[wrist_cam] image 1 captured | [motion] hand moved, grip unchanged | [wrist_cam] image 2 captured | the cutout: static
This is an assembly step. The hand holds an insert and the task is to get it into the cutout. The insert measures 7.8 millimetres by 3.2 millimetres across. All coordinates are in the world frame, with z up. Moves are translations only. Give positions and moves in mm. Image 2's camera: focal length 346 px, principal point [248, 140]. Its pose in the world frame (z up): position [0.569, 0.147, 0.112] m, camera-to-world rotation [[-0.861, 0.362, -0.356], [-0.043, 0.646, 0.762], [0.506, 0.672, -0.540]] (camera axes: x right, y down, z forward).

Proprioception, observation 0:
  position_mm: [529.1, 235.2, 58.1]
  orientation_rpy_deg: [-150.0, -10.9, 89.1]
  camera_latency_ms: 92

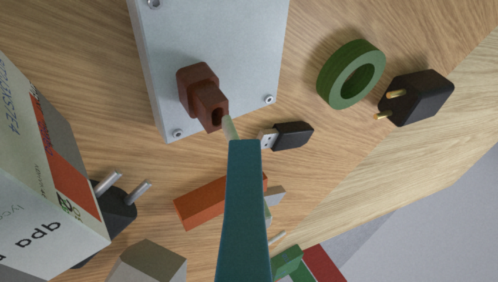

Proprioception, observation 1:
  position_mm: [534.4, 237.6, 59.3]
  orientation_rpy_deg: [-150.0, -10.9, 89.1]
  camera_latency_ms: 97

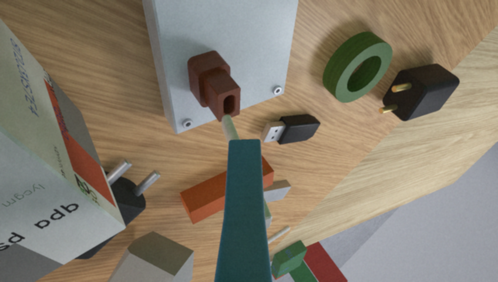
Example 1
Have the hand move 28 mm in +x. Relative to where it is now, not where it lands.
[28.0, 0.0, 0.0]
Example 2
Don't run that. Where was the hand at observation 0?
[529.1, 235.2, 58.1]
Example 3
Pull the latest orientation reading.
[-150.0, -10.9, 89.1]
